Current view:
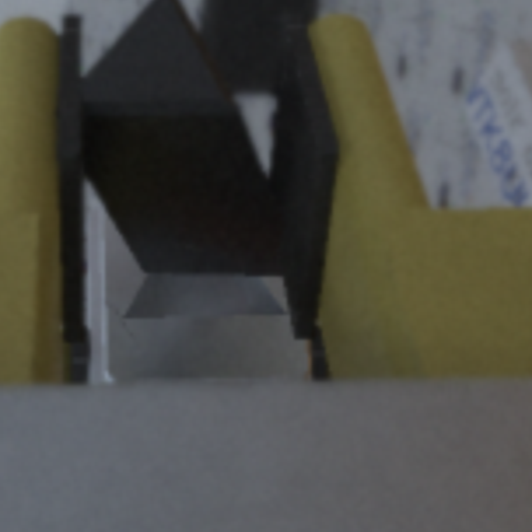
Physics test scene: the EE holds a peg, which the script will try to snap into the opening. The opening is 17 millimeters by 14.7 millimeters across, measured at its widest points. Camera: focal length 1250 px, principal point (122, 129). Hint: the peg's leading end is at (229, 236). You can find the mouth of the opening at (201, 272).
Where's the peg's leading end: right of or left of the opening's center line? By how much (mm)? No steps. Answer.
right, 2.1 mm
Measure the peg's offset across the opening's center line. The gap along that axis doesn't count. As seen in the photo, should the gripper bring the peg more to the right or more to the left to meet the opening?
It should bring it more to the left.
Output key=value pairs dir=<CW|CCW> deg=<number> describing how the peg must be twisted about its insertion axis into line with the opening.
dir=CCW deg=10.7
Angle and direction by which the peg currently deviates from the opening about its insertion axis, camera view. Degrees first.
10.7° clockwise
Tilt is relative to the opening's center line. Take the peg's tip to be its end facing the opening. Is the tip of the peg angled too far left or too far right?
Too far right
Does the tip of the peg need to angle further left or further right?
Further left
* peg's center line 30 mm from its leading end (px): (149, 61)
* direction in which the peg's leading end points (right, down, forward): [0.28, 0.53, 0.80]
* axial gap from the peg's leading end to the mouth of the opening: 9.7 mm
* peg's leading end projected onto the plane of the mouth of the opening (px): (221, 273)
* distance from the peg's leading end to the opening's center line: 2.1 mm
